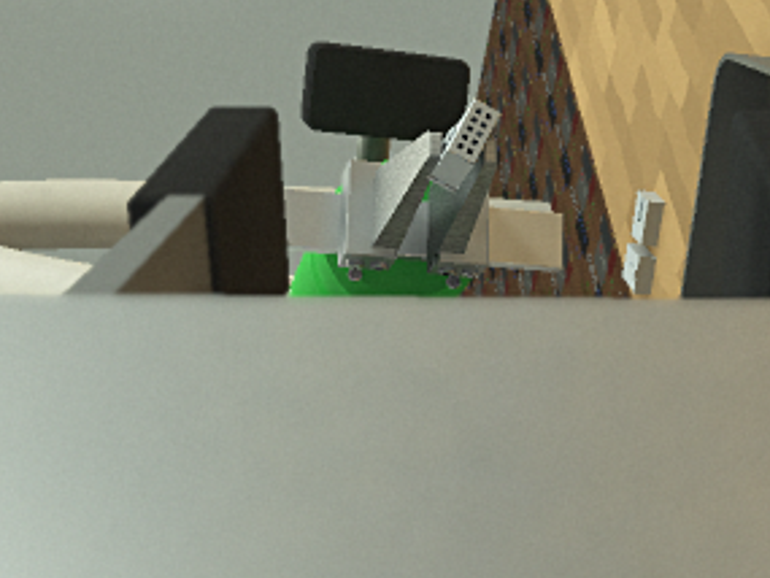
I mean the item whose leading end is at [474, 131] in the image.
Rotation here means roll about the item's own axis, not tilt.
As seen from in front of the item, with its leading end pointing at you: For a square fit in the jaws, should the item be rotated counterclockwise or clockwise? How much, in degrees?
Counterclockwise, 25.0 degrees

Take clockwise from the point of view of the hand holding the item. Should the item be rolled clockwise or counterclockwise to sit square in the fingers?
Clockwise

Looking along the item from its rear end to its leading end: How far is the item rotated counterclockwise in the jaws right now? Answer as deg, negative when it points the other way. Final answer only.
25.0

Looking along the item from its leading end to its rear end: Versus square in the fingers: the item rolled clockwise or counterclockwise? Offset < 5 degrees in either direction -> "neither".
Clockwise
